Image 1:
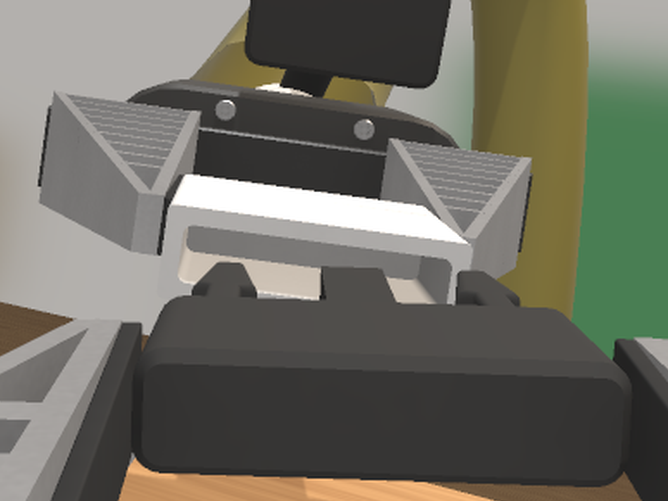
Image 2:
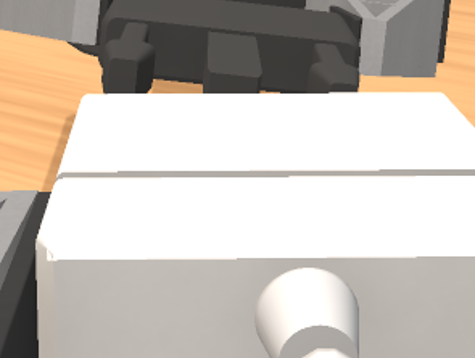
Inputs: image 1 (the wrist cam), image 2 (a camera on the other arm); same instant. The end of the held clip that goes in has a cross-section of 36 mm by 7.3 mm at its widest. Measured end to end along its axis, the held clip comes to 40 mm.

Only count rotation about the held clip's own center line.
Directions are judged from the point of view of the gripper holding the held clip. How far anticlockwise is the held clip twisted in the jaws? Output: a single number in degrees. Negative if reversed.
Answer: 0
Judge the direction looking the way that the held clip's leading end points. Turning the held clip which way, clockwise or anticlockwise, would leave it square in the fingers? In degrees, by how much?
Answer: 0°
